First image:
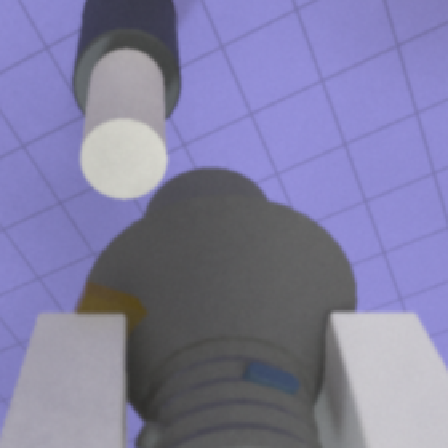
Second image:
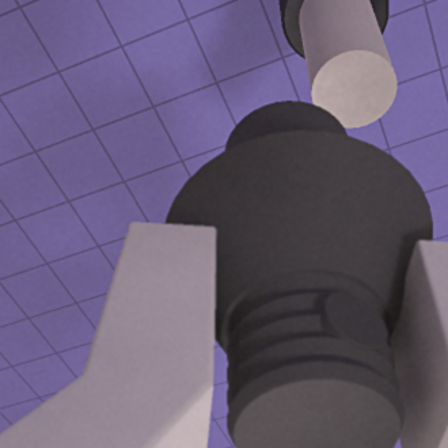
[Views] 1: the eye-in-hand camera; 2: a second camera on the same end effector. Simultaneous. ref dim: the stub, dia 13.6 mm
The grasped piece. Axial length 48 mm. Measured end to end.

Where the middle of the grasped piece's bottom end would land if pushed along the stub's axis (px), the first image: (199, 156)
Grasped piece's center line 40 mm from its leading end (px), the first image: (231, 439)
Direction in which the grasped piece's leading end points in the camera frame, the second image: [0.00, -0.67, 0.74]
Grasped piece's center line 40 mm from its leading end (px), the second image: (309, 369)
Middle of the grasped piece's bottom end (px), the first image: (207, 225)
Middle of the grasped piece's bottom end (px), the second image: (287, 157)
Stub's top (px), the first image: (123, 160)
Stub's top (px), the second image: (354, 90)
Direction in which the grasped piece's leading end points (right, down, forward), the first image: [0.00, -0.67, 0.74]
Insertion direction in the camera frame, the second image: [0.00, -0.67, 0.74]
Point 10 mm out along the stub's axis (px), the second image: (362, 122)
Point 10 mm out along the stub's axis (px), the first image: (122, 192)

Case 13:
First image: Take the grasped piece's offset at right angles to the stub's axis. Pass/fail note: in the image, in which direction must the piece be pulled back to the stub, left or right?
Left
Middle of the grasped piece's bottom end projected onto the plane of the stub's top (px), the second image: (280, 88)

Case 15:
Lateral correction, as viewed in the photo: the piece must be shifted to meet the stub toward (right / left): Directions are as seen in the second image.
Right
